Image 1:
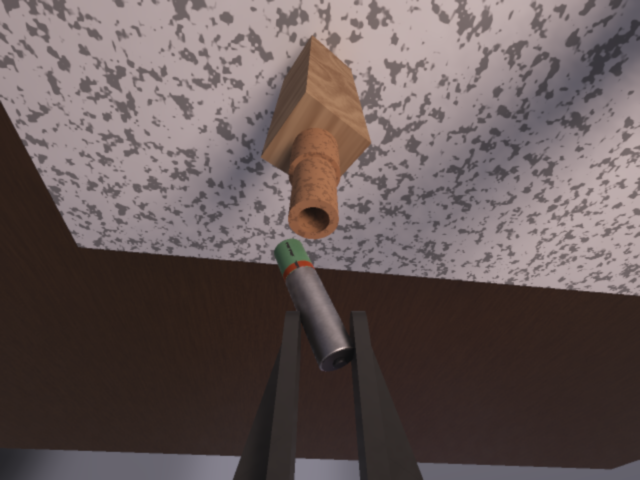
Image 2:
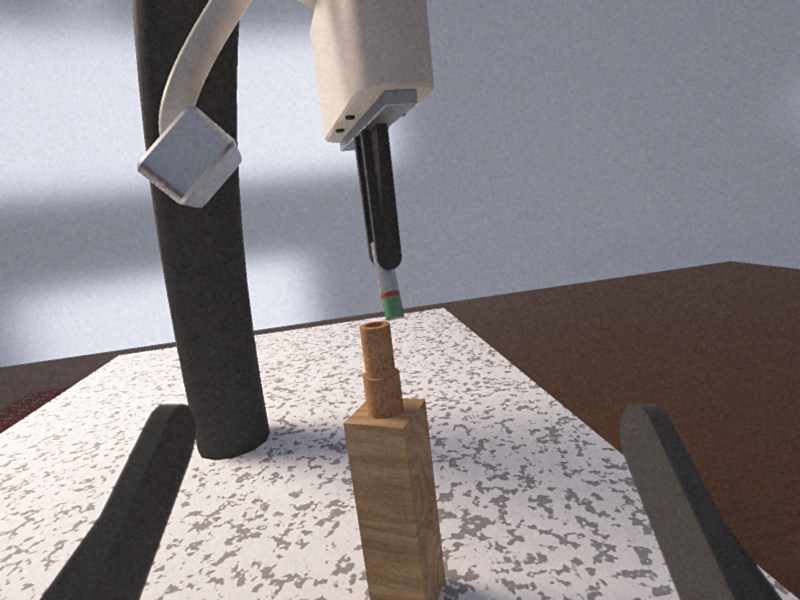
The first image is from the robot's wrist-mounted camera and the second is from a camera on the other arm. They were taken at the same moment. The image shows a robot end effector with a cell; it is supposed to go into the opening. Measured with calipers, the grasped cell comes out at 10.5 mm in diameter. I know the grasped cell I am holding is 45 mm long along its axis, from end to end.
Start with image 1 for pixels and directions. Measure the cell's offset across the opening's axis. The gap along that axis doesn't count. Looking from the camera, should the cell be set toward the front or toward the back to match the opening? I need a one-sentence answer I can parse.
It should be set toward the front.
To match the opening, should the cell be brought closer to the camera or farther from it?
Closer
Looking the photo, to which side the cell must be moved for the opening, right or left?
Right
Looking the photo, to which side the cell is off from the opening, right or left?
Left
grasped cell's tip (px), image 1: (288, 249)
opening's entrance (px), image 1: (313, 220)
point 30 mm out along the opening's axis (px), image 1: (311, 289)
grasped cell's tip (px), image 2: (395, 318)
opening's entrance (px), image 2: (374, 324)
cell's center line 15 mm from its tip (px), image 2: (389, 292)
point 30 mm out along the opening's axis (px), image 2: (367, 272)
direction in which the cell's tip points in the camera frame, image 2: [0.20, 0.97, -0.16]
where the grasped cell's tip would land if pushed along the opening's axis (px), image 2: (396, 325)
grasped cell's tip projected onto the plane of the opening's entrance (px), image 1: (288, 242)
